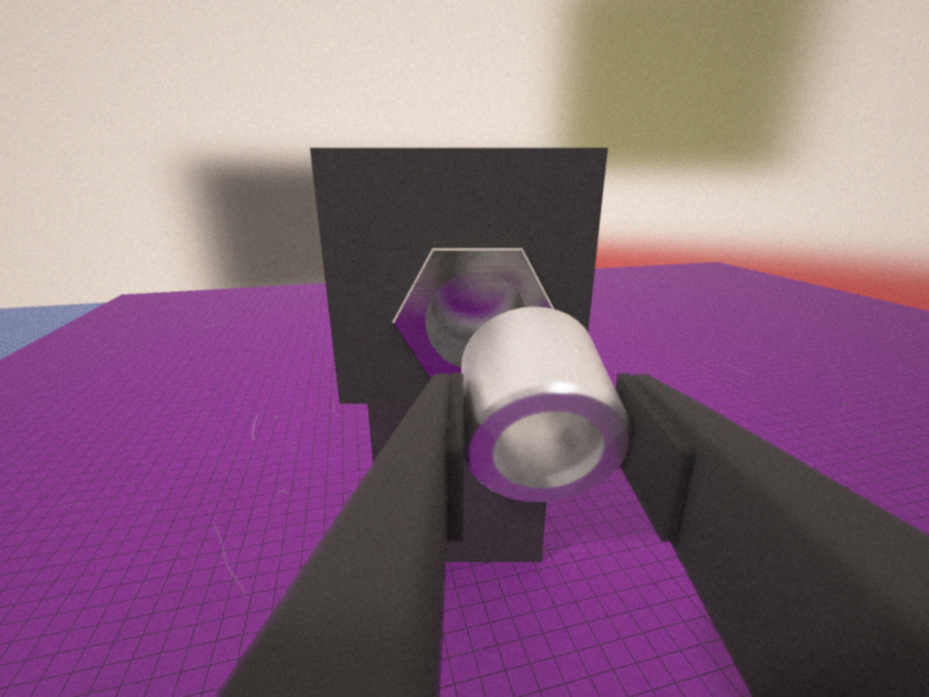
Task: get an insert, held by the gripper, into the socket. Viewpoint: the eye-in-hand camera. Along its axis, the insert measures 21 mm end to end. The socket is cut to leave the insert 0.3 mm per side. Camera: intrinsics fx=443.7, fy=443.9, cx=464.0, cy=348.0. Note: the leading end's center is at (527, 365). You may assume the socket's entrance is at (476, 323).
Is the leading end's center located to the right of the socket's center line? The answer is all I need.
yes
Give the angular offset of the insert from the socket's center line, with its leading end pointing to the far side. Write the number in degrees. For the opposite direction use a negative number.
-13
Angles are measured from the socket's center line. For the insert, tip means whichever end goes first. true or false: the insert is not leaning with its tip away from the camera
true
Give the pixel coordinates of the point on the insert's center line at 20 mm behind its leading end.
(546, 446)
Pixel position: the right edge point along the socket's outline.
(526, 312)
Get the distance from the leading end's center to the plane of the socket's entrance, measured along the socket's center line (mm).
28.6 mm
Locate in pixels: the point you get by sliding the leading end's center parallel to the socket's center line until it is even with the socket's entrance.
(512, 318)
